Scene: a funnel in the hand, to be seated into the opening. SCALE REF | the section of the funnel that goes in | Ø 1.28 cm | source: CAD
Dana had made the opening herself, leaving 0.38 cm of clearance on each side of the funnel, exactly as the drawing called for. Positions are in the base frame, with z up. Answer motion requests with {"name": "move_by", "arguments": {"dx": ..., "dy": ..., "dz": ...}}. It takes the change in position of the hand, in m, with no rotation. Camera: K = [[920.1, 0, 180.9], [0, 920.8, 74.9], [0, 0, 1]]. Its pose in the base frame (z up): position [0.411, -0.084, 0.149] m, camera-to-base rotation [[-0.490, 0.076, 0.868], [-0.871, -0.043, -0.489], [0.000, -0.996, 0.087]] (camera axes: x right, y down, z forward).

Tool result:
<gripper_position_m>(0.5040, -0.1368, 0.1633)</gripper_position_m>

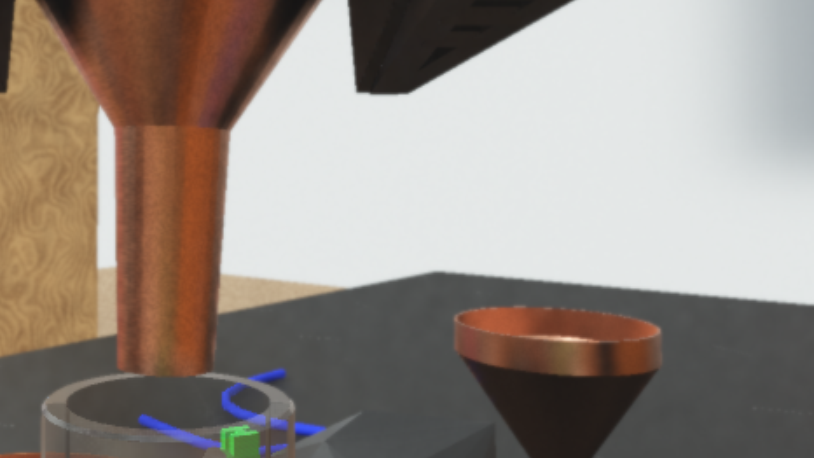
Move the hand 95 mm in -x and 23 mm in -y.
{"name": "move_by", "arguments": {"dx": -0.0950, "dy": -0.0230, "dz": 0.0000}}
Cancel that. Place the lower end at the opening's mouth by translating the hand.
{"name": "move_by", "arguments": {"dx": -0.0048, "dy": 0.0023, "dz": -0.0020}}
